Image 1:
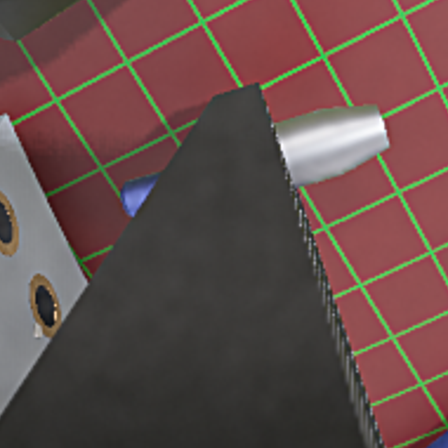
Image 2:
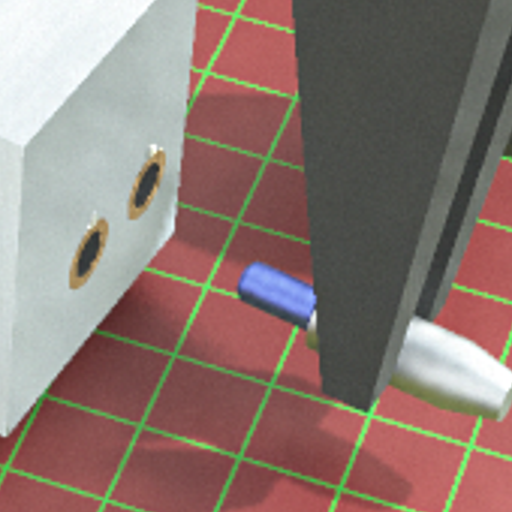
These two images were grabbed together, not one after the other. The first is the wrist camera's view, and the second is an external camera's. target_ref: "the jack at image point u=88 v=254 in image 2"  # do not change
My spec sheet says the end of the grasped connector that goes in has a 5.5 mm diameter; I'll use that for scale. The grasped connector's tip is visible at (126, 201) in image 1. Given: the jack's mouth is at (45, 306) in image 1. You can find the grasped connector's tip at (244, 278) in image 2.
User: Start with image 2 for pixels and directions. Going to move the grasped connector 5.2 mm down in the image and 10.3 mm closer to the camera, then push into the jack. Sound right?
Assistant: Yes. It's already straight, so go ahead.
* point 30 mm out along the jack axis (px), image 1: (244, 256)
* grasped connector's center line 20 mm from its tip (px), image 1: (265, 161)
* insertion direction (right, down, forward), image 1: [-0.95, 0.30, 0.09]
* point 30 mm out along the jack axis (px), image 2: (303, 353)
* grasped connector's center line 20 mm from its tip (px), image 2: (388, 344)
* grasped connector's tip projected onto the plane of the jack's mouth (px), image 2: (129, 226)
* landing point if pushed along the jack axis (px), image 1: (21, 229)
